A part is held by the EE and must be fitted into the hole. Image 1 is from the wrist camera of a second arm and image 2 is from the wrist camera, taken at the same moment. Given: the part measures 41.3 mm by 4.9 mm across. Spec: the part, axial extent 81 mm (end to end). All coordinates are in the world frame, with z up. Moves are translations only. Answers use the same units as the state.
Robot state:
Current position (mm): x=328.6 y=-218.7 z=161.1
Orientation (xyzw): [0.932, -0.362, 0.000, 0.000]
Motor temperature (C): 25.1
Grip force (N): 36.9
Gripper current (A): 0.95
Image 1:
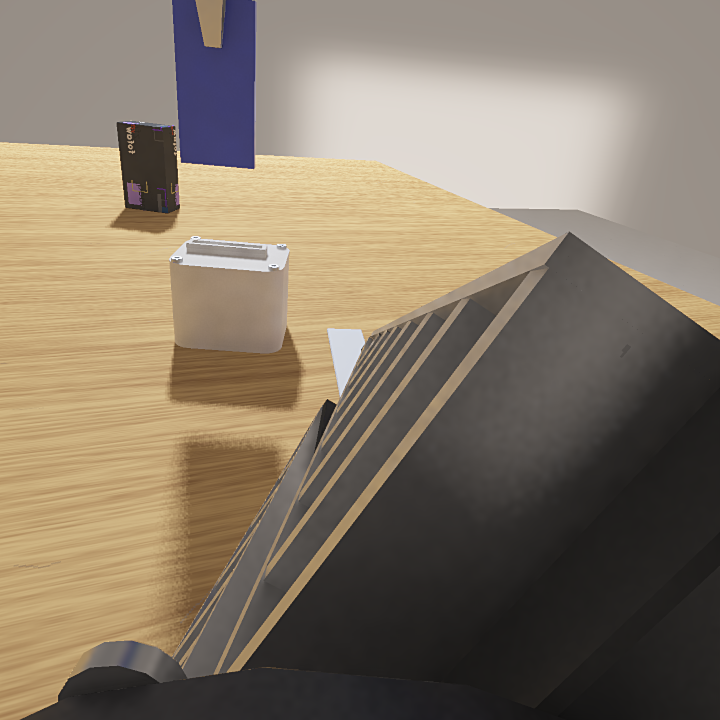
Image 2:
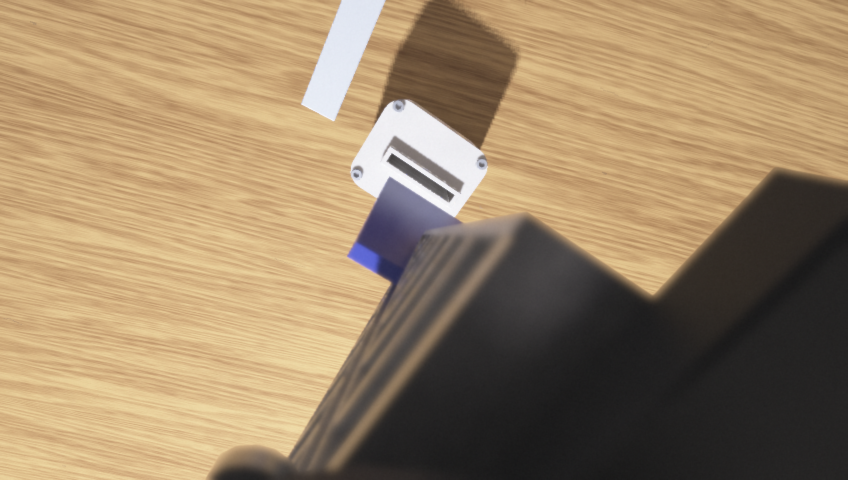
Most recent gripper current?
0.95 A
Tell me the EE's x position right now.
328.6 mm
